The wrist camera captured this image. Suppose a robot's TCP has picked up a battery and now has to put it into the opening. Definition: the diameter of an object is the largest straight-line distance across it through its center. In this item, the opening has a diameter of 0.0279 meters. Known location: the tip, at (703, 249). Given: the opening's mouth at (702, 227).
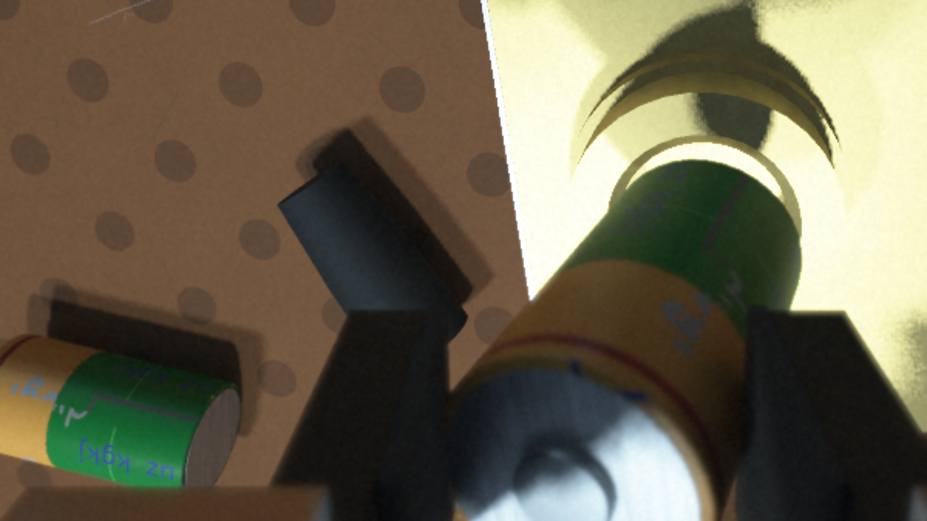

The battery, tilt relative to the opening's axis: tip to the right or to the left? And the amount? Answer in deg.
Right, 12 degrees
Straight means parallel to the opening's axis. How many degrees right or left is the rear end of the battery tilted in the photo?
12° left.
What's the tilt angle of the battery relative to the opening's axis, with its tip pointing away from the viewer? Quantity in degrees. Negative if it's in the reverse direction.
-1
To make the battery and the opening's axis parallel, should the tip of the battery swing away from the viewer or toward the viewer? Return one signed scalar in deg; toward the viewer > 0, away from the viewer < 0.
-1
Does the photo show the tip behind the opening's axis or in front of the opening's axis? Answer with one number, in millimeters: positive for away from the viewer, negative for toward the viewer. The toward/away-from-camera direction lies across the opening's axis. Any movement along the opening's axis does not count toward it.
-8.8
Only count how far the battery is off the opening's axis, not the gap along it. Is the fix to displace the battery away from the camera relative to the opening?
Yes
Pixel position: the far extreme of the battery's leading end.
(699, 334)
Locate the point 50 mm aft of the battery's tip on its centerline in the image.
(565, 489)
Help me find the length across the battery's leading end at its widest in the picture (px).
198 px
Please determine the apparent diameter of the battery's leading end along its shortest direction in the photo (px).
171 px
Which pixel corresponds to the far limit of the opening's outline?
(699, 302)
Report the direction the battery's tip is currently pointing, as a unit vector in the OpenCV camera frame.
[0.37, -0.31, 0.87]
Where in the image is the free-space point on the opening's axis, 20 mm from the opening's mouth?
(699, 281)
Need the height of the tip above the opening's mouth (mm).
28.5 mm
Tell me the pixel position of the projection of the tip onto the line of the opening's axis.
(698, 309)
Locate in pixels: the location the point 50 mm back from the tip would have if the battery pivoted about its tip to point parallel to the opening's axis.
(692, 500)
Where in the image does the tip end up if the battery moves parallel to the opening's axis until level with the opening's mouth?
(706, 176)
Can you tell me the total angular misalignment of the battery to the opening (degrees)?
13 degrees
